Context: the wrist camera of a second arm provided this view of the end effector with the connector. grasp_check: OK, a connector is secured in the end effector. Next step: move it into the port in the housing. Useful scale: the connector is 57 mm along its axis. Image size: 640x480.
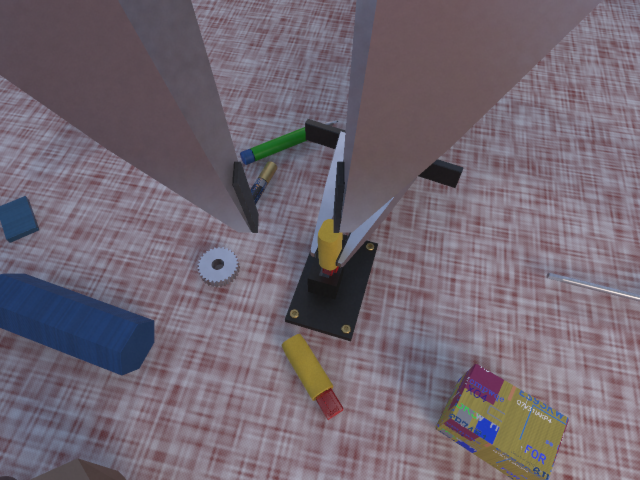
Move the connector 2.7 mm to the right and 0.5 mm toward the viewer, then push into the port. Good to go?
No. That move goes the wrong way. Swing the connector's tail end 6° away from the viewer, pivoting on its tip. Twist it 7° anticlockwise, as seen from its tail end. Shift the connector 2.7 mm to the left and 0.5 mm toward the viewer. Then push it straight in.
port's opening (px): [326, 269]
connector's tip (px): [330, 267]
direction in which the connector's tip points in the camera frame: [0.02, 0.44, 0.90]
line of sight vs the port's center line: 28°
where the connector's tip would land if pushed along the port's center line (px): [330, 268]
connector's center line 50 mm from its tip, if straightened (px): [332, 228]
